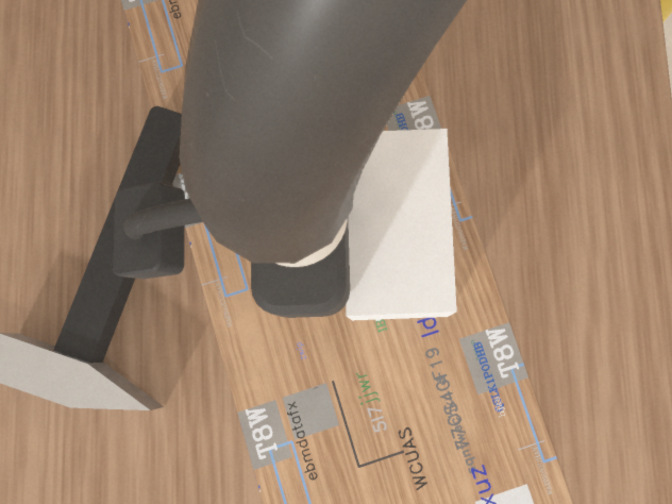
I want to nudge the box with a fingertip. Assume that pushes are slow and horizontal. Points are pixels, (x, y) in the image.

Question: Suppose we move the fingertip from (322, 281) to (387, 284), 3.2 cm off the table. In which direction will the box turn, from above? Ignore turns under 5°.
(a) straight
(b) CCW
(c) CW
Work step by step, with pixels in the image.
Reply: In the image, it goes mostly right.
The center of mass is at (397, 229).
The push's line passes below the center of mass.
Pushing right, below the center of mass, turns it counterclockwise.
Answer: b
